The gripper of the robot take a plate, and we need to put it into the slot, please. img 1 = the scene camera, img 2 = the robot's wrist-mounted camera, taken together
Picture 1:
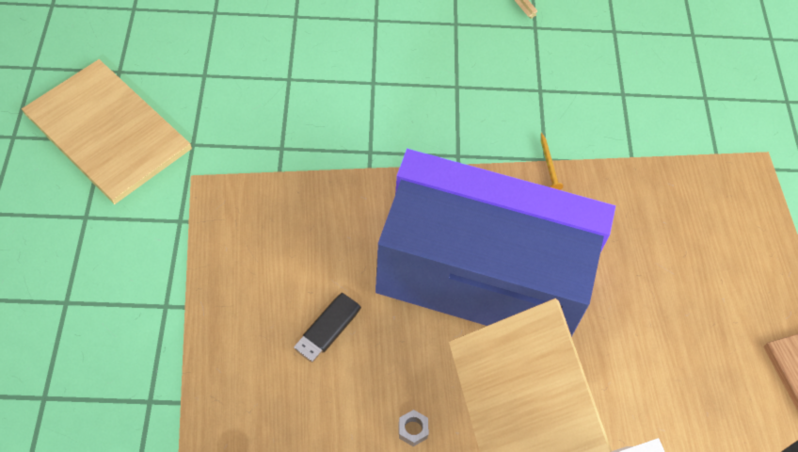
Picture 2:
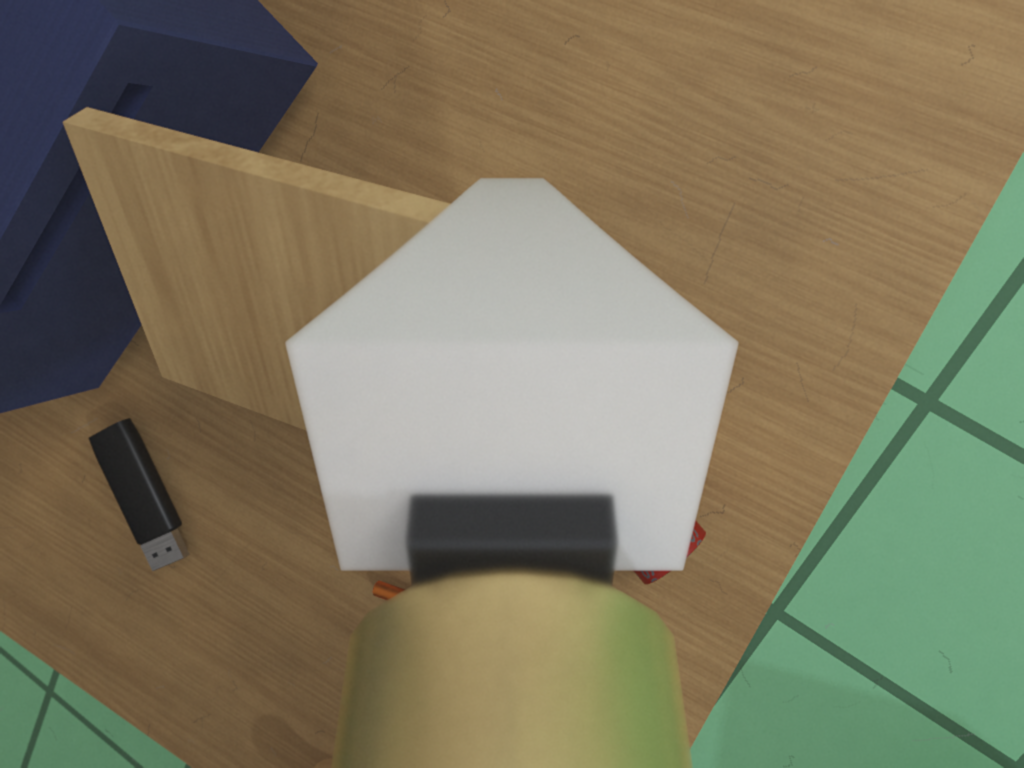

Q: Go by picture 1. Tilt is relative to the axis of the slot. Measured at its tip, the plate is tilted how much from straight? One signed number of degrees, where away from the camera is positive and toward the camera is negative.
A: -2°
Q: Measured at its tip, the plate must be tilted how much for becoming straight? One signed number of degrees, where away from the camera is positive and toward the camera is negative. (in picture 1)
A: +2°
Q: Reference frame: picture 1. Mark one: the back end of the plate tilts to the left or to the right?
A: right
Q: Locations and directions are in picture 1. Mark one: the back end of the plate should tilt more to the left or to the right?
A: left
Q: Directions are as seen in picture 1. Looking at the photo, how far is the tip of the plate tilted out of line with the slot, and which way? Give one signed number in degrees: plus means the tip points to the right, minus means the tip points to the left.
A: -30°
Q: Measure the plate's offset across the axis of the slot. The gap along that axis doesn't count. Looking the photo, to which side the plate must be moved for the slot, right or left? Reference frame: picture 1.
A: Left
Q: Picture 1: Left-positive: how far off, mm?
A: -2.8 mm
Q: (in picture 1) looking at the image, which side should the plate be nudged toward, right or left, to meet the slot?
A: left
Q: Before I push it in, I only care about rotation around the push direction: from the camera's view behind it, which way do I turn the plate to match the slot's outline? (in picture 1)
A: Clockwise
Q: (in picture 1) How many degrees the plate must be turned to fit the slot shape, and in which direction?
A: 30° clockwise
